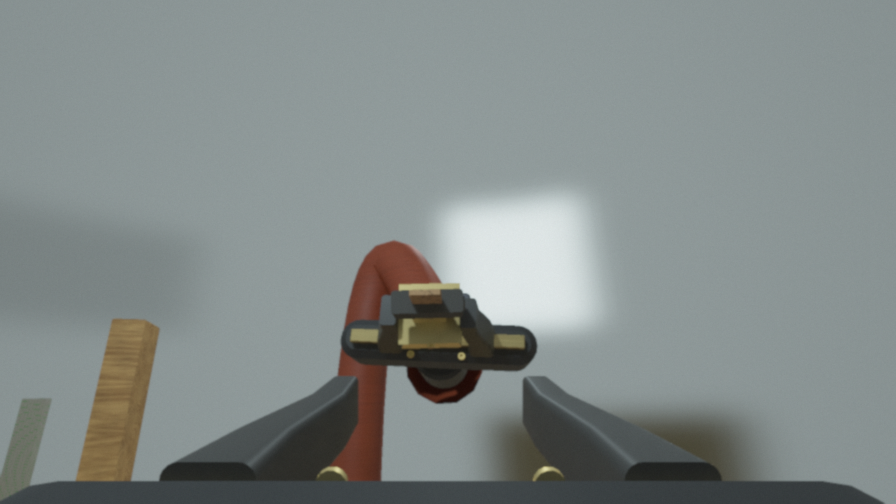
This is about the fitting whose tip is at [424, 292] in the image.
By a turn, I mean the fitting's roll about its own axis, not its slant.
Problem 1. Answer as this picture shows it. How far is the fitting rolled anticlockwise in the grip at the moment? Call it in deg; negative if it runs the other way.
+4
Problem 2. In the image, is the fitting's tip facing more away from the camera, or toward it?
Toward
